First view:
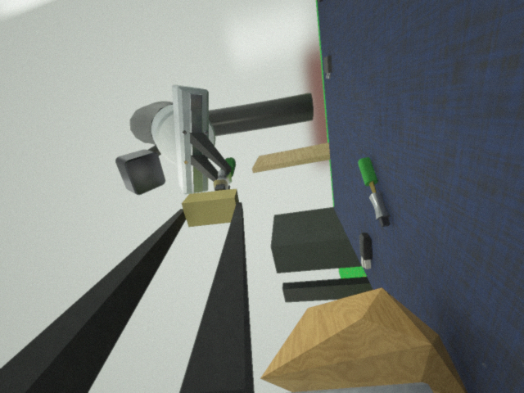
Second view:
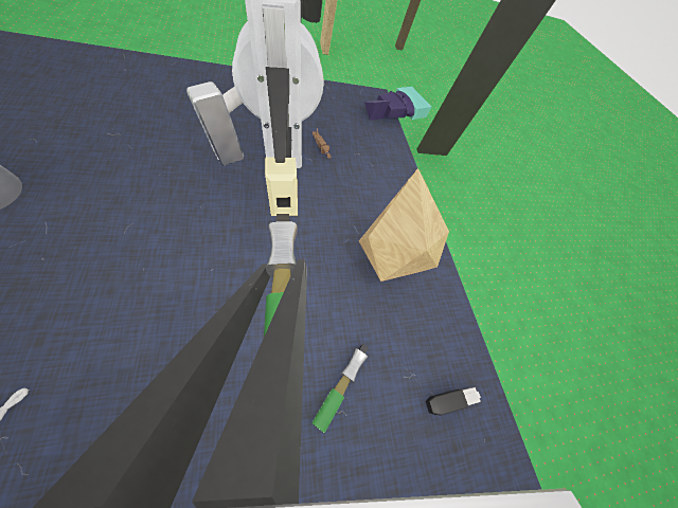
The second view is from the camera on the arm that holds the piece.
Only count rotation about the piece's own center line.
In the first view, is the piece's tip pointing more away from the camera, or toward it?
Toward
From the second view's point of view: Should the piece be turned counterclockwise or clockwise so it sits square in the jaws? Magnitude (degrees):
Counterclockwise, 12 deg
